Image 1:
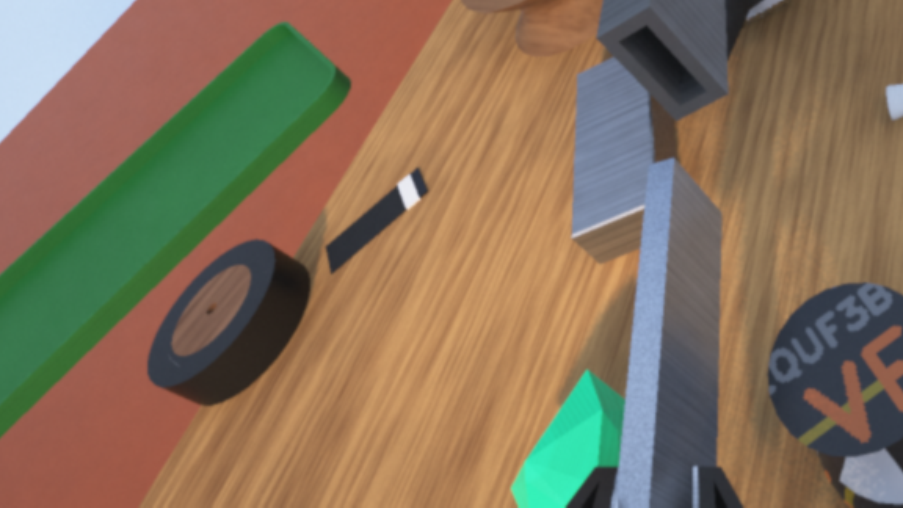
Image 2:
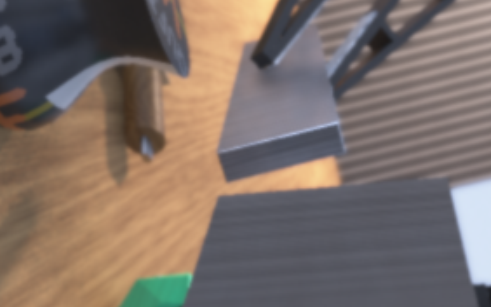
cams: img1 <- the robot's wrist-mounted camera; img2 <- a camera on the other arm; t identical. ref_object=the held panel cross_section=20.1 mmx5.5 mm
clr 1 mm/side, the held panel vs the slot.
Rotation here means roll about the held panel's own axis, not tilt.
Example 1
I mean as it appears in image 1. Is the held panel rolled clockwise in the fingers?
no
